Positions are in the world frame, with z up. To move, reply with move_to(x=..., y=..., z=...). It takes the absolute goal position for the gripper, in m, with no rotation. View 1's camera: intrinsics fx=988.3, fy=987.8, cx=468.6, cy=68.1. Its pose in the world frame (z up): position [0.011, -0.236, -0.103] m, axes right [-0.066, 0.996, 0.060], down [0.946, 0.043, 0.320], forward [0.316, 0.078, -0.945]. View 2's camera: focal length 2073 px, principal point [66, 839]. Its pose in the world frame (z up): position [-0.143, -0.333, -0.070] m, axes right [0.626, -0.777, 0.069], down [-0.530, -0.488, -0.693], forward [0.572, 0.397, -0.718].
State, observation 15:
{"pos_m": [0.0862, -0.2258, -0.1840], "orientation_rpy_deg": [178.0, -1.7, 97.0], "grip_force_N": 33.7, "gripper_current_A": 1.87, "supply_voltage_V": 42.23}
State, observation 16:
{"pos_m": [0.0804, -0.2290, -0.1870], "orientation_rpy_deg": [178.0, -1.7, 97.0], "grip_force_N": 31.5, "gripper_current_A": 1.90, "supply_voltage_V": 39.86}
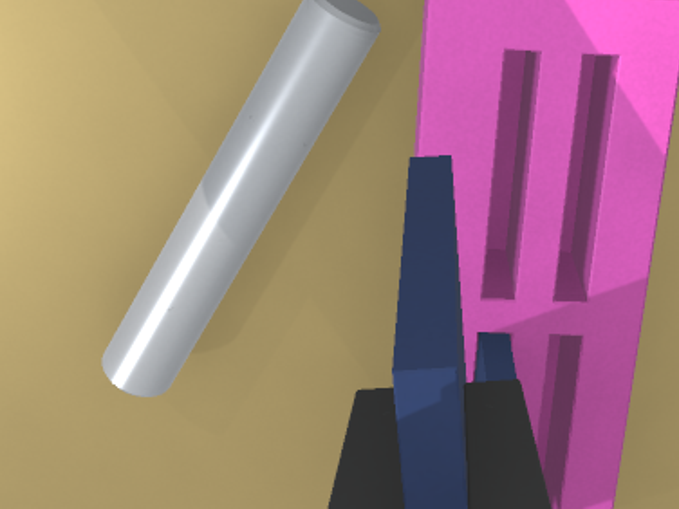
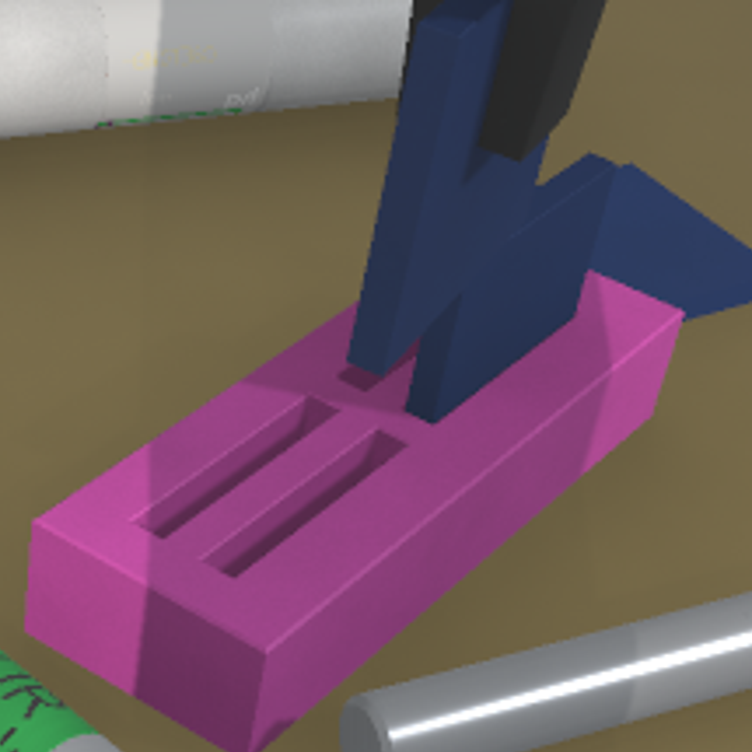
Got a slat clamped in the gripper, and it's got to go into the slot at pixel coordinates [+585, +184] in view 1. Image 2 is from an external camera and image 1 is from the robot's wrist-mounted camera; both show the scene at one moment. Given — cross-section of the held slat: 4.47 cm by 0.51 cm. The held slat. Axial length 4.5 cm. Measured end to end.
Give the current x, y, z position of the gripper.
[0.0804, -0.2290, -0.1870]

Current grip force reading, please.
31.5 N

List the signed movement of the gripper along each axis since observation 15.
[-0.0058, -0.0032, -0.0030]

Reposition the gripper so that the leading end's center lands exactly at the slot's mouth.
move_to(x=0.0795, y=-0.2037, z=-0.2268)
